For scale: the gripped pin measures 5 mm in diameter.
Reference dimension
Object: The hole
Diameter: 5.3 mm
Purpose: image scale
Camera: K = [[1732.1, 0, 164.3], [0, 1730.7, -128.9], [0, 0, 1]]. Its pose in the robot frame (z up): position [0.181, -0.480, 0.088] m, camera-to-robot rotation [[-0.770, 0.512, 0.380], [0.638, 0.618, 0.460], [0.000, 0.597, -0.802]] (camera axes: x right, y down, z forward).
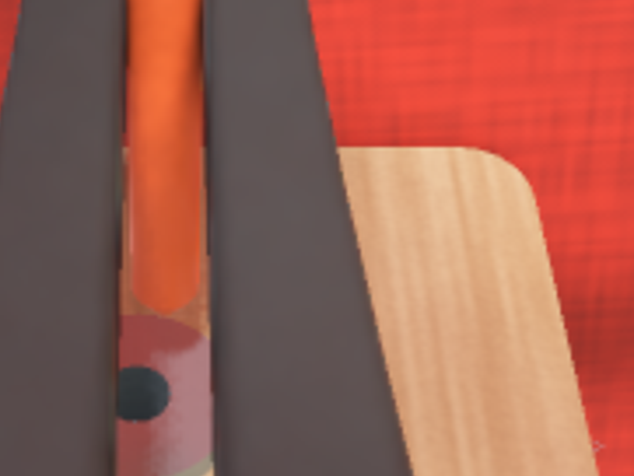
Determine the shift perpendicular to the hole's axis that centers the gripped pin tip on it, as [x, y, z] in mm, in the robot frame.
[1.7, -1.4, 0.6]
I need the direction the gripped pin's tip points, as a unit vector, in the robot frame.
[0.64, 0.77, -0.01]
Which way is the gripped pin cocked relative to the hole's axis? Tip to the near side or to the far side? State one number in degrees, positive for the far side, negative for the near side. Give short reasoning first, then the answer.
If it were straight, the gripped pin would be seen about 39° from end-on
It's seen about 38° from end-on
Its tail end leans 39 - 38 = 1° to the near side, so its tip points to the far side
=> 1
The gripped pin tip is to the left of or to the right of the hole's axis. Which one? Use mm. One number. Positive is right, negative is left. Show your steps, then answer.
Tip at (164, 309), hole at (136, 393)
Gap along the axis ≈ 9.3 mm
Pushed straight in, it lands at (164, 386)
Its miss has a component of 28.0 px right
Scale that way ≈ 12.9 px/mm
Offset = 28.0 / 12.9 = 2.2 mm
=> 2.2
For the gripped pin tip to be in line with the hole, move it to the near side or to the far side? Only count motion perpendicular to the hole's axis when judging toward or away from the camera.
Near side
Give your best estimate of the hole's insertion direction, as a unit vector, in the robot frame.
[0.64, 0.77, 0.00]
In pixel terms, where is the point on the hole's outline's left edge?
(103, 394)
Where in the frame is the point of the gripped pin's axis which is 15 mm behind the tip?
(164, 170)
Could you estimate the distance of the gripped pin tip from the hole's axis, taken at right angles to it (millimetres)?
2.3
